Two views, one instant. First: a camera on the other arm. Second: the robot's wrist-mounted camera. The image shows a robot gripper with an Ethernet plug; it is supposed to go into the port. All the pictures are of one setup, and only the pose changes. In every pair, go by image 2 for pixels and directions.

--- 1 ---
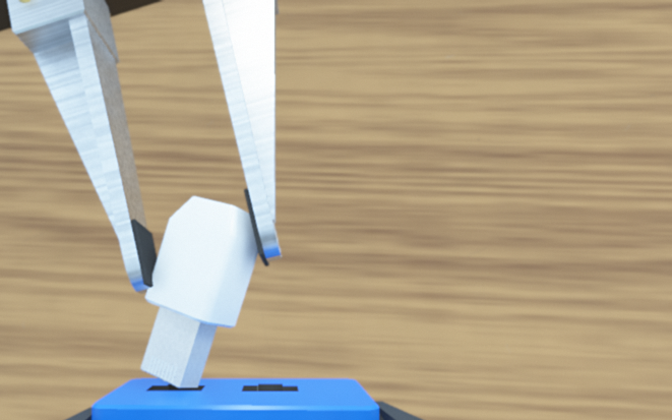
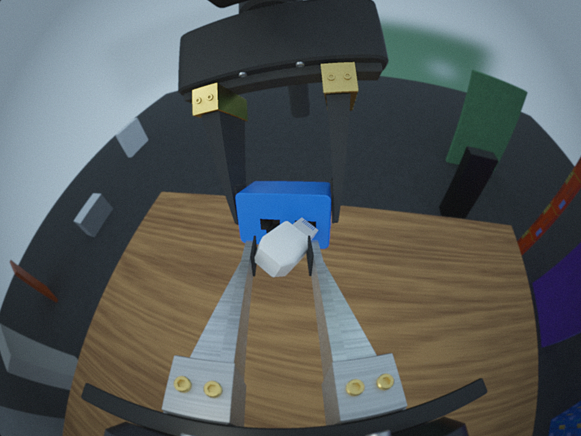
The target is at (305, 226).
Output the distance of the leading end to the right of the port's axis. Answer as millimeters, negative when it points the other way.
1.3
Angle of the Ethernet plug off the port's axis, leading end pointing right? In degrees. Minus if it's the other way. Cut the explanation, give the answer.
18
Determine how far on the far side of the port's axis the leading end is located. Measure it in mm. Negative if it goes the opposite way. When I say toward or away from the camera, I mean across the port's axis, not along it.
-0.9
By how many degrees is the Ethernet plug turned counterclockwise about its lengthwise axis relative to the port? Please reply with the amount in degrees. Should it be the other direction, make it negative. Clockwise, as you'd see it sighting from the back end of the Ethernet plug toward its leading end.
-29
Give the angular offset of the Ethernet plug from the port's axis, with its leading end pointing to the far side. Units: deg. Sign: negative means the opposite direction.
-5
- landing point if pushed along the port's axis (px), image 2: (308, 226)

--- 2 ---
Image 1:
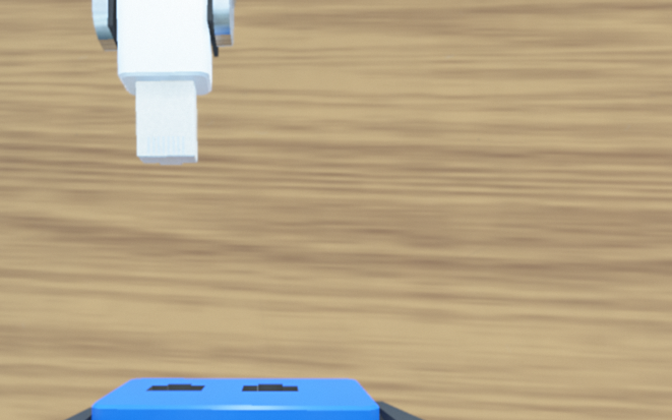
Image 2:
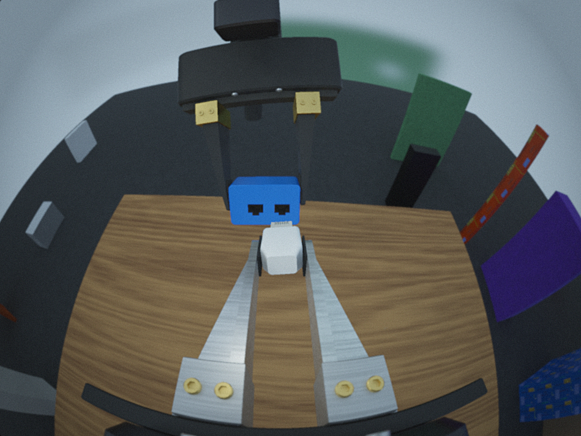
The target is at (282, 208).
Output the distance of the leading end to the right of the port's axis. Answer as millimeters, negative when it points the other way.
-0.2
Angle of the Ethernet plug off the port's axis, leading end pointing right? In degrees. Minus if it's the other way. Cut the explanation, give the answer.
0
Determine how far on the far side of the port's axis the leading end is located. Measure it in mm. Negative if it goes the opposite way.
-6.9
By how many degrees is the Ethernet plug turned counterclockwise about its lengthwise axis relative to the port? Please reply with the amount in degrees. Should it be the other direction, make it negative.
4
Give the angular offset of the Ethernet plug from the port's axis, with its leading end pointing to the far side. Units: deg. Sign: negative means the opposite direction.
1
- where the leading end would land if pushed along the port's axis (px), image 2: (281, 200)

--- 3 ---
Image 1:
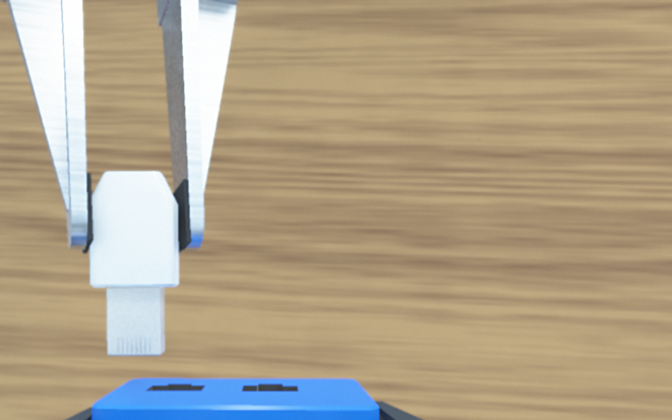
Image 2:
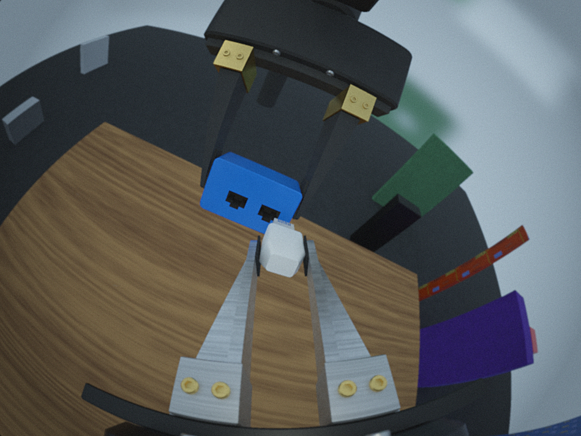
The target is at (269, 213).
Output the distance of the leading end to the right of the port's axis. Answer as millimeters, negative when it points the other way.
8.0
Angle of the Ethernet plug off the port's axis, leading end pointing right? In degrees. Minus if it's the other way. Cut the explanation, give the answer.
0
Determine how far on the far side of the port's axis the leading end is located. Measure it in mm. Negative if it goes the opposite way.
4.3
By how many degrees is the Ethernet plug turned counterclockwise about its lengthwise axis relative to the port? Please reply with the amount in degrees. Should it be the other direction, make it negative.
4
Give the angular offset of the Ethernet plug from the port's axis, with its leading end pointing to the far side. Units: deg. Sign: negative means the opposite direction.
0
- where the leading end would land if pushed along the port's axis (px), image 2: (282, 220)

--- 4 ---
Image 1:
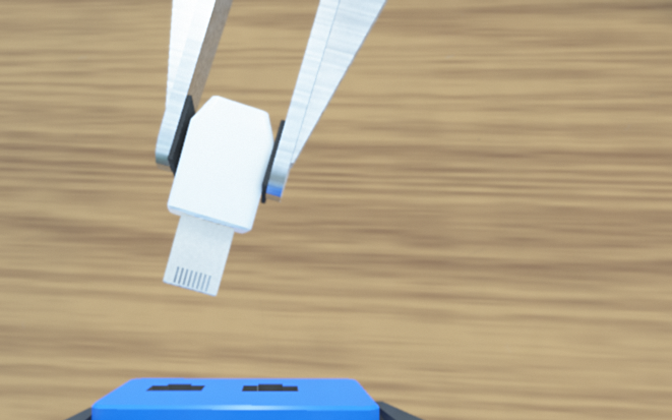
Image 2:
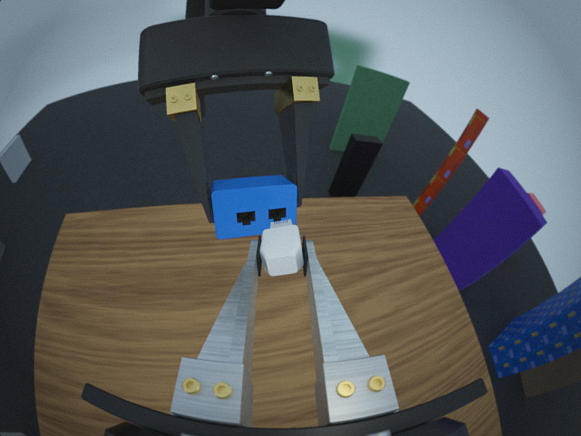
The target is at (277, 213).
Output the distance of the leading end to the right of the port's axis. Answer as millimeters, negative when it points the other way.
-3.4
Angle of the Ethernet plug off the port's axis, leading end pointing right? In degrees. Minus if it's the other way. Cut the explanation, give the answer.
16
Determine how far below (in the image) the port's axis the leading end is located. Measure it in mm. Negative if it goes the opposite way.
-1.5
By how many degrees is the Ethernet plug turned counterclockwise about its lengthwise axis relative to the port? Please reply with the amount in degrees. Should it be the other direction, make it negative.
10
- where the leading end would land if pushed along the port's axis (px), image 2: (272, 211)

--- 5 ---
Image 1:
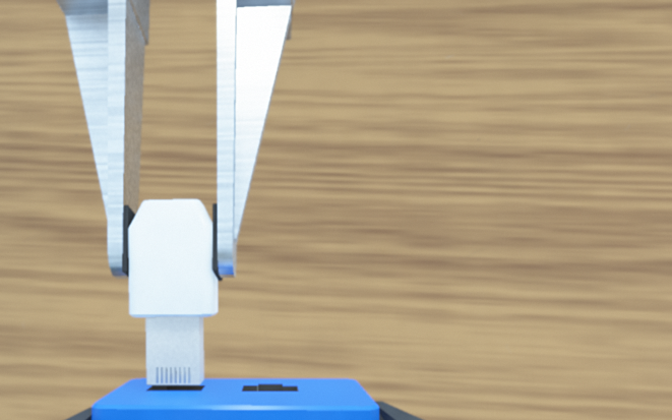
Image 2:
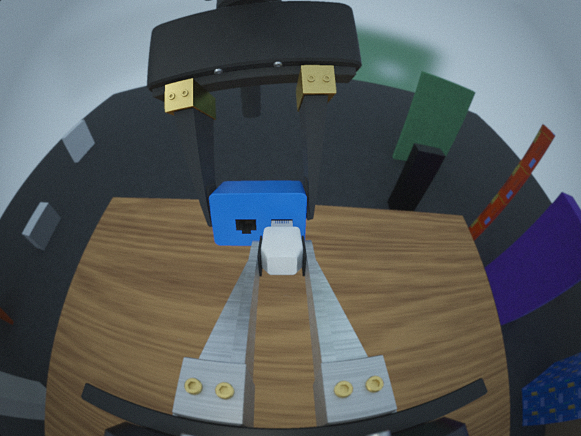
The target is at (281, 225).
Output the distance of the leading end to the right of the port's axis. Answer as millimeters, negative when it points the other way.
0.0
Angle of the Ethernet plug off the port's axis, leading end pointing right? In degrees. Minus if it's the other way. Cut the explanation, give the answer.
0
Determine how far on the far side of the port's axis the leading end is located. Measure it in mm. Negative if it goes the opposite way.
0.0
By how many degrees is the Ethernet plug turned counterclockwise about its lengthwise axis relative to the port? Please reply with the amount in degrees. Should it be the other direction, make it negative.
0
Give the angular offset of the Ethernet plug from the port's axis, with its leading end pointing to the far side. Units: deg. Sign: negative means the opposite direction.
0
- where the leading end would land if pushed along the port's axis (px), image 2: (281, 225)
